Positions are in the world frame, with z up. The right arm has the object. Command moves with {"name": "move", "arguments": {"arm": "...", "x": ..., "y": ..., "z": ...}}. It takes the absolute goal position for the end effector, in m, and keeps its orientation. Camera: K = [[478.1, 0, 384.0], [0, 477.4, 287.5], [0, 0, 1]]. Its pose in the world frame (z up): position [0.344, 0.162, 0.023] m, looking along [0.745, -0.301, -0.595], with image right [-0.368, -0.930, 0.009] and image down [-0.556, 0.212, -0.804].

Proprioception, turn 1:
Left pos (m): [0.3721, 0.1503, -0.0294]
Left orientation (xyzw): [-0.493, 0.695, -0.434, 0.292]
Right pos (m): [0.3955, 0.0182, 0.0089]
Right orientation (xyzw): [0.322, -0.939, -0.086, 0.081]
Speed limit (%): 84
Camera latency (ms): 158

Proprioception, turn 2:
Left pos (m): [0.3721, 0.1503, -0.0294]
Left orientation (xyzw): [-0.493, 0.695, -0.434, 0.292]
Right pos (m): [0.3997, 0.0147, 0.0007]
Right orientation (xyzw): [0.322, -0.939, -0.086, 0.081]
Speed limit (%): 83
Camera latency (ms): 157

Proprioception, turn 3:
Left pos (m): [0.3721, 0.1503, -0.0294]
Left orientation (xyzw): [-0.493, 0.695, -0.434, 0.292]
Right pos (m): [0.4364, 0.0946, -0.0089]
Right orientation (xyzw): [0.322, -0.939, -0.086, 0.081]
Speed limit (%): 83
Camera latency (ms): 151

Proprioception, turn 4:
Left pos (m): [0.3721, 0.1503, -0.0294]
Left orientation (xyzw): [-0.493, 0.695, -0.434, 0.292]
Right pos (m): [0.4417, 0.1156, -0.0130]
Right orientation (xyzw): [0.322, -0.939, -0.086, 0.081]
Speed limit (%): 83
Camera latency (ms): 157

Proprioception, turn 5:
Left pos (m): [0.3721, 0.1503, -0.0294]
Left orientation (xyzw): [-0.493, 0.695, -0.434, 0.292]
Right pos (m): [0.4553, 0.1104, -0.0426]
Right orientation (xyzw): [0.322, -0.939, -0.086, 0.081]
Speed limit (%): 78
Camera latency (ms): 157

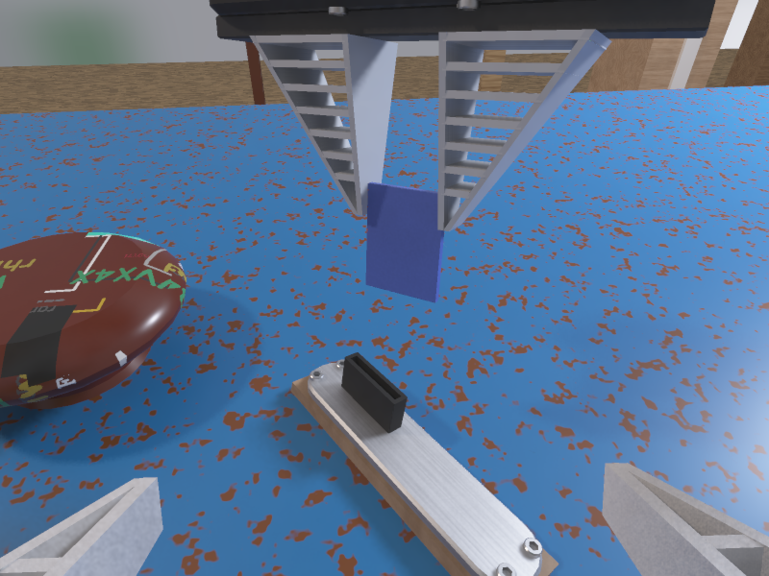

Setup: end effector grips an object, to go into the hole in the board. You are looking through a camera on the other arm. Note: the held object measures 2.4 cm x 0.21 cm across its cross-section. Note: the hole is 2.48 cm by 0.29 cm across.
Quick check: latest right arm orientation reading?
[0.322, -0.939, -0.086, 0.081]
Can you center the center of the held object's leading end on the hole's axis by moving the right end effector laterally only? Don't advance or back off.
{"name": "move", "arguments": {"arm": "right", "x": 0.4599, "y": 0.1121, "z": -0.0426}}
